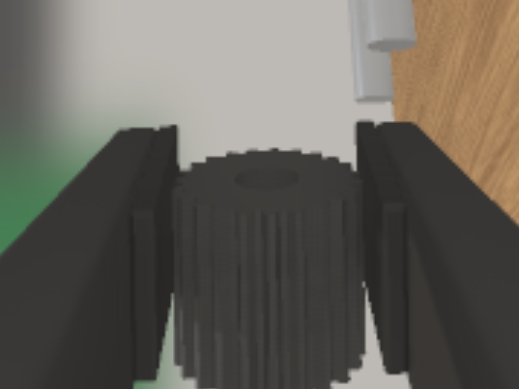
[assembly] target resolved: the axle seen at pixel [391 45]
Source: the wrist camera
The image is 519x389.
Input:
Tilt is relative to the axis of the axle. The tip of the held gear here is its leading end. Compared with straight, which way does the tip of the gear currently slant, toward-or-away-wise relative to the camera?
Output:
Toward the camera
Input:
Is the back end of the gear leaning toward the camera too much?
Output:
No
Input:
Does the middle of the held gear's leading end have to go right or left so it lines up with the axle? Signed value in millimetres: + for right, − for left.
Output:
15.9
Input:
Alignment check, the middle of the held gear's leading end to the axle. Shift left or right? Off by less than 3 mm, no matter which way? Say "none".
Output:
Right
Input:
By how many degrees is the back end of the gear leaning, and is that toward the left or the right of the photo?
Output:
2°, toward the left.
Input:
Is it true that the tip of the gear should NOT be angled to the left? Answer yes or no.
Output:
no
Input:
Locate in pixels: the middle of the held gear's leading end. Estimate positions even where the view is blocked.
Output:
(266, 178)
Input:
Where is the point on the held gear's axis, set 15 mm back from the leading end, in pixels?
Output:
(269, 309)
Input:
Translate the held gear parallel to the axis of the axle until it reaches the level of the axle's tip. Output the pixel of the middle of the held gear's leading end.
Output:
(263, 50)
